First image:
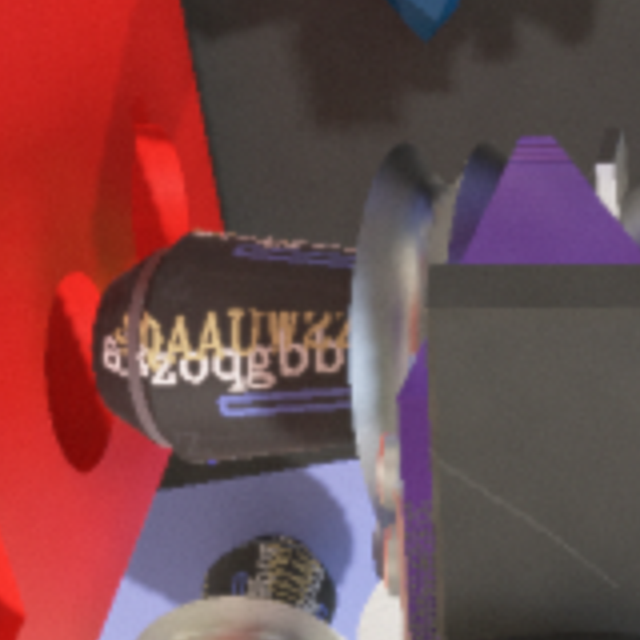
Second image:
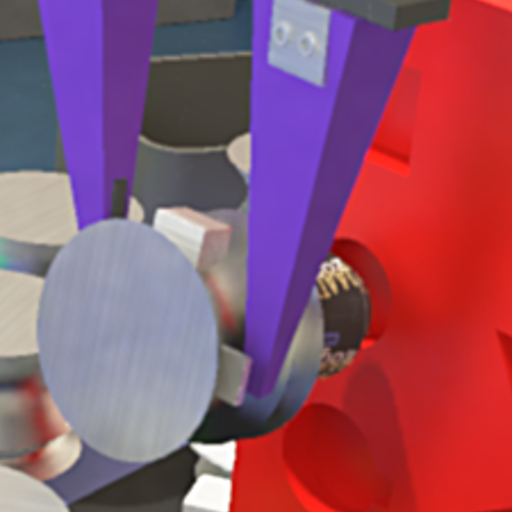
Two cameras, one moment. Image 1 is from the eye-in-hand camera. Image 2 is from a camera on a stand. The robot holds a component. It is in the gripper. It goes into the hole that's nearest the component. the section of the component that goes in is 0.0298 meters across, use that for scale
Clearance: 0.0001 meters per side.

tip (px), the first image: (127, 347)
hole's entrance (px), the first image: (82, 372)
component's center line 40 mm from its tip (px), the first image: (383, 346)
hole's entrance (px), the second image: (350, 292)
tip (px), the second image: (339, 309)
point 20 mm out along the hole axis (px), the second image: (298, 309)
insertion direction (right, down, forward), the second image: [0.68, -0.26, 0.69]
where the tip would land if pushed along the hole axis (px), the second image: (356, 303)
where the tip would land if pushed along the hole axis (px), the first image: (83, 349)

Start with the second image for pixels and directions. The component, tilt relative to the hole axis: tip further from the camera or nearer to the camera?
further

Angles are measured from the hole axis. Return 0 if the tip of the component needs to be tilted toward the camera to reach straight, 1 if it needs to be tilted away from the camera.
0

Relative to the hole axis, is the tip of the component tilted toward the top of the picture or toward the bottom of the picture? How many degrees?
down, 6°

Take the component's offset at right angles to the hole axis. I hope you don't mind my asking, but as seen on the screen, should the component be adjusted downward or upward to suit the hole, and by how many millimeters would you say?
Upward, 3.4 mm
